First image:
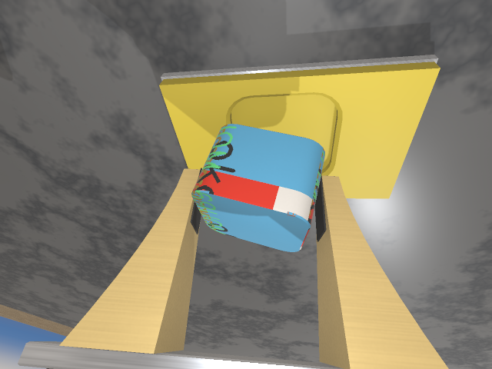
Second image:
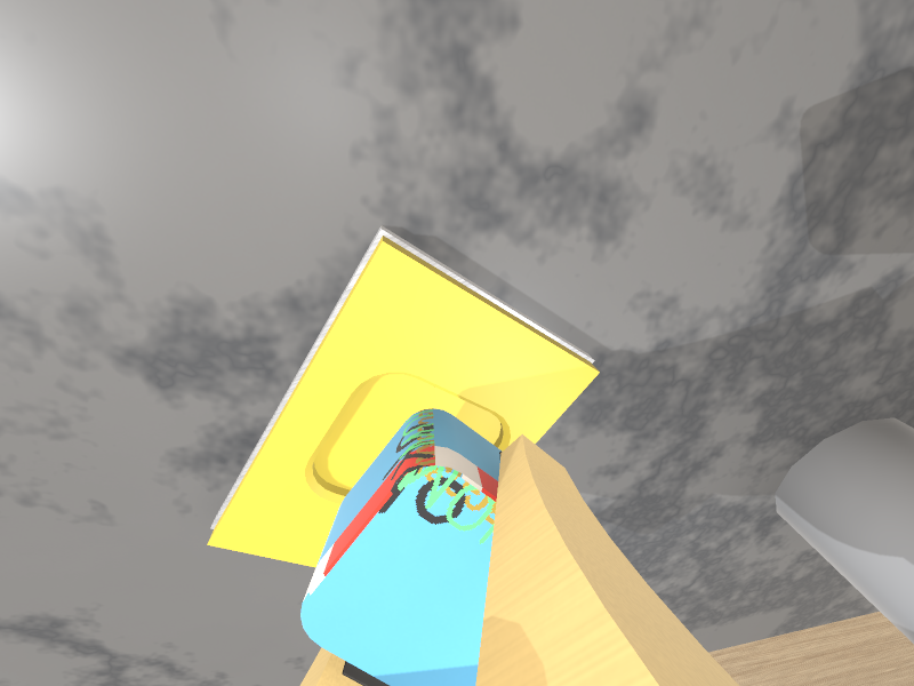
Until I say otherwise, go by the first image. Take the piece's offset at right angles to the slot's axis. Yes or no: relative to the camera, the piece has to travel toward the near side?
No
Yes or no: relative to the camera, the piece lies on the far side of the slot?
No
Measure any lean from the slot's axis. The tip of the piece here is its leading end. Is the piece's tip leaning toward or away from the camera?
It's leaning toward the camera.
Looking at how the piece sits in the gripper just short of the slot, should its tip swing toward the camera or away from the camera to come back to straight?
Its tip should swing 16° away from the camera.
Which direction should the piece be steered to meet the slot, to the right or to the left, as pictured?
It should be steered to the right.
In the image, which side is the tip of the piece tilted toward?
Right
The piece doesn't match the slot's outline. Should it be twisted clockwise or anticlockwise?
anticlockwise
